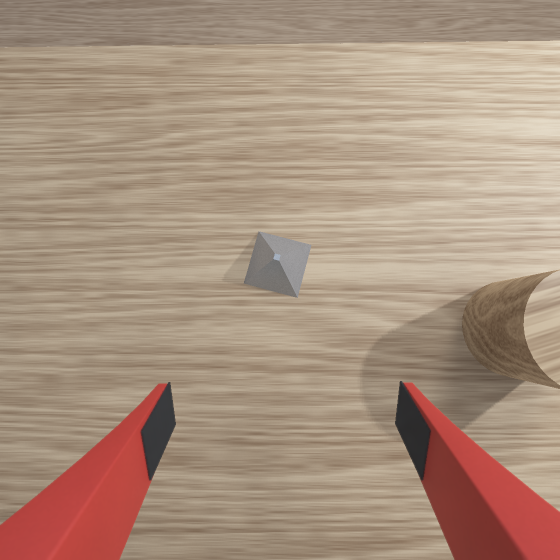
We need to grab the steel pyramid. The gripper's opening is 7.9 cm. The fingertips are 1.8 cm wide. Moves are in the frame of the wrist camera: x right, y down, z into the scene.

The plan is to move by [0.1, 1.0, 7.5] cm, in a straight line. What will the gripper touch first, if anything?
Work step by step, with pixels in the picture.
Path of the gripper's tip: [284, 403] to [284, 371]
Height above the table: 11.2 cm to 3.6 cm
Nothing is in the way.
Answer: Nothing
